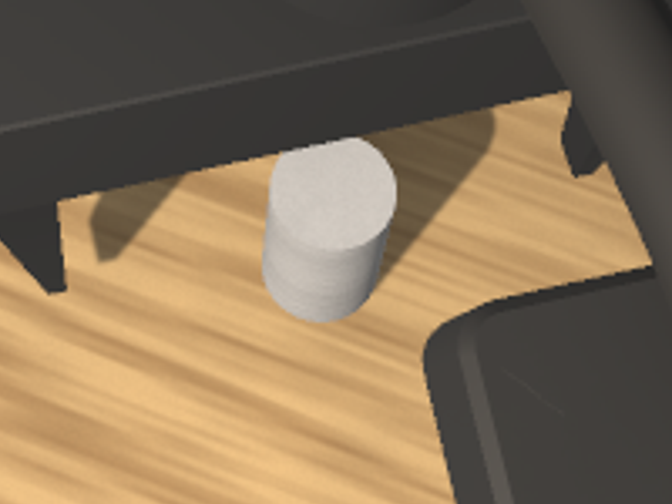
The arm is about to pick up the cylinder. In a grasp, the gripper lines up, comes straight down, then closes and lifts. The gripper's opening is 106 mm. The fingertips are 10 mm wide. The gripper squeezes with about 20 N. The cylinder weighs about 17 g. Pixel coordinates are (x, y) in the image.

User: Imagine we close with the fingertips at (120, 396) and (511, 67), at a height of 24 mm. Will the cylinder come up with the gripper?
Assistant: Yes.
